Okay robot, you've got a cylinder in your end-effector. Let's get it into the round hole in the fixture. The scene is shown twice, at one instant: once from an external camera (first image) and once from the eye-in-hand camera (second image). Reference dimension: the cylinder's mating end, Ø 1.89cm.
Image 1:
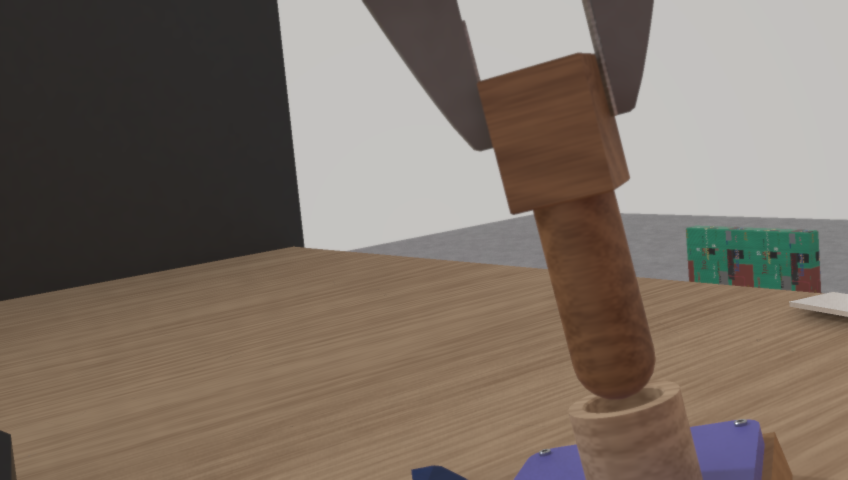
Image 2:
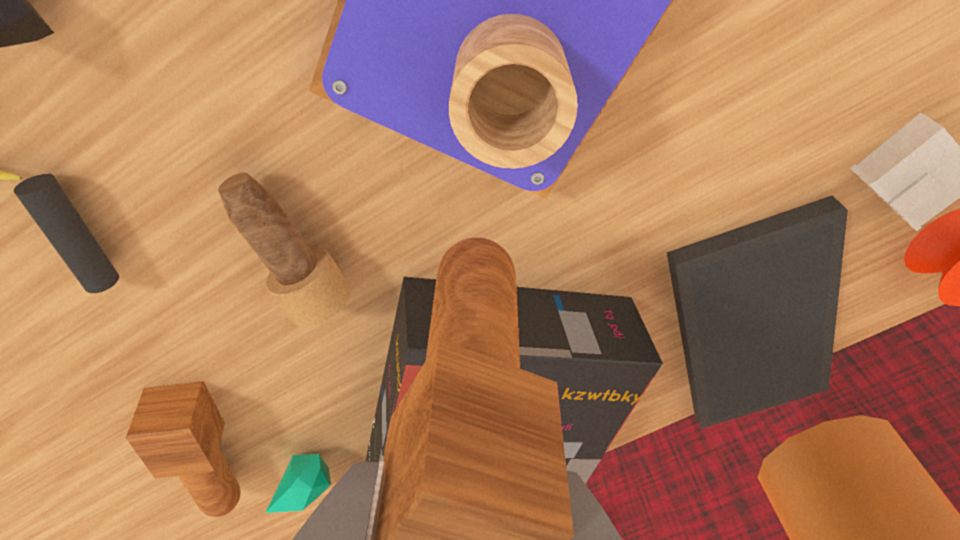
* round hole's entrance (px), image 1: (623, 398)
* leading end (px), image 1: (623, 396)
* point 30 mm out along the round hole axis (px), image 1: (595, 289)
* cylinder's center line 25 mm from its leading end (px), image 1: (596, 292)
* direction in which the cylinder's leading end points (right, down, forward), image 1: [0.26, 0.96, 0.07]
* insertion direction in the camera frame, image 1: [0.26, 0.96, 0.07]
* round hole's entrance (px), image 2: (512, 110)
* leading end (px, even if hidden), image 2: (477, 254)
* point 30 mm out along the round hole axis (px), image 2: (516, 169)
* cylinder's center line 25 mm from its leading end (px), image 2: (474, 319)
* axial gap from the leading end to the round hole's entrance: 10 mm
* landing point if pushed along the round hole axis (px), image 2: (478, 233)
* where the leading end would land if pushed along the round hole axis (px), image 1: (633, 436)

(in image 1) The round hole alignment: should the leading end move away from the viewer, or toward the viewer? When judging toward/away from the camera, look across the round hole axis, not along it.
away

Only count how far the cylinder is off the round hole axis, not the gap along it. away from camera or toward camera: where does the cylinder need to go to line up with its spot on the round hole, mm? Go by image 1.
away from camera, 35 mm
